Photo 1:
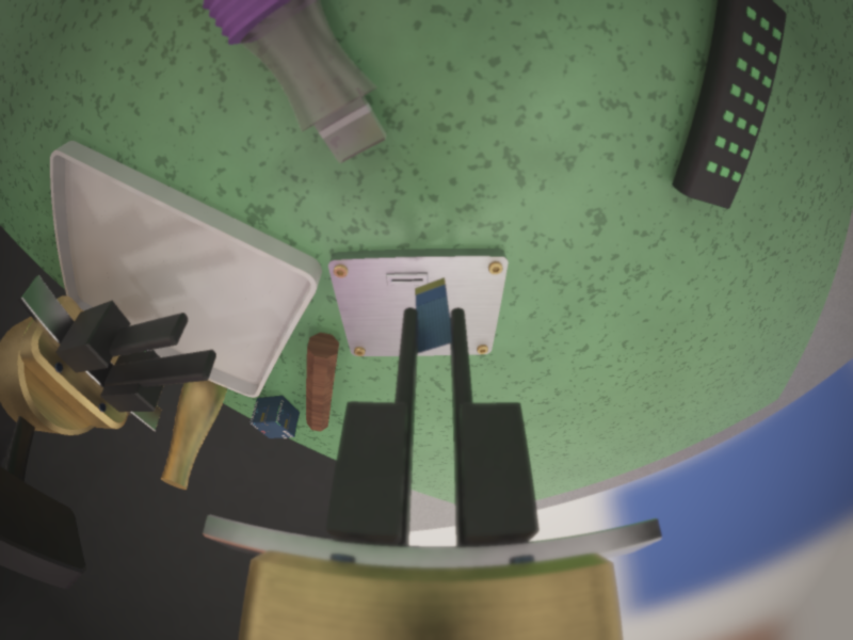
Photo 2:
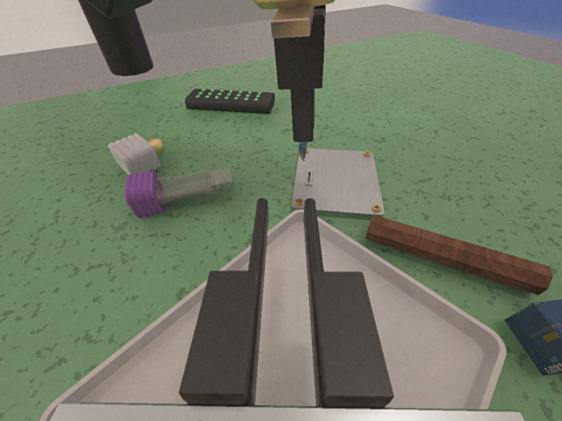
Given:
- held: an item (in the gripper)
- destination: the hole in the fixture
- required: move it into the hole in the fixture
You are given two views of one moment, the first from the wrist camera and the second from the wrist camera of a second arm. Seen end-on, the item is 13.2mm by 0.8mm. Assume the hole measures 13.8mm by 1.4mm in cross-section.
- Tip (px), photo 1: (429,283)
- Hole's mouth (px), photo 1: (407,280)
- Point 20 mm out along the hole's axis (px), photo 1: (405,312)
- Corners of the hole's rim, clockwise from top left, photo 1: (391,279), (422,279), (422,281), (391,282)
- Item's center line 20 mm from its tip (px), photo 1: (433,322)
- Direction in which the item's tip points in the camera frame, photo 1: [-0.06, -0.78, 0.62]
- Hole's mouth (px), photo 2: (309,176)
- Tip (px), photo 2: (301,157)
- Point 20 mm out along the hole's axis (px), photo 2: (310,156)
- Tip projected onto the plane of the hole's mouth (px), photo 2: (300,168)
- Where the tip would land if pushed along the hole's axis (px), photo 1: (429,265)
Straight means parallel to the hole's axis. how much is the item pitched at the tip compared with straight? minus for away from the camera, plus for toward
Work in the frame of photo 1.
+5°
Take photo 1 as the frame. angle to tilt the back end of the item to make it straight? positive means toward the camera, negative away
+5°
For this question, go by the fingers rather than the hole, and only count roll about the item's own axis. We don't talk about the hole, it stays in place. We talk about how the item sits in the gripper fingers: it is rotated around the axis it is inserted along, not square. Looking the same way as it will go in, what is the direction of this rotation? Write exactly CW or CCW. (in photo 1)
CCW
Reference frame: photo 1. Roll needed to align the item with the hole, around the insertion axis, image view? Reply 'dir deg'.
cw 25
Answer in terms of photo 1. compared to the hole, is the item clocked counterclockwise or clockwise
counterclockwise
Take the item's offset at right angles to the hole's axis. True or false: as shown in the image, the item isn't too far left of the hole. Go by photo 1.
True
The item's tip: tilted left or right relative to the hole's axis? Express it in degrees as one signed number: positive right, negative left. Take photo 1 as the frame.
-3
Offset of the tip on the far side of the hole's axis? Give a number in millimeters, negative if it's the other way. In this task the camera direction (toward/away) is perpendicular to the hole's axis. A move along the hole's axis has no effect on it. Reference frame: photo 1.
-8.3
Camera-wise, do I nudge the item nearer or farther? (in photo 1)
farther
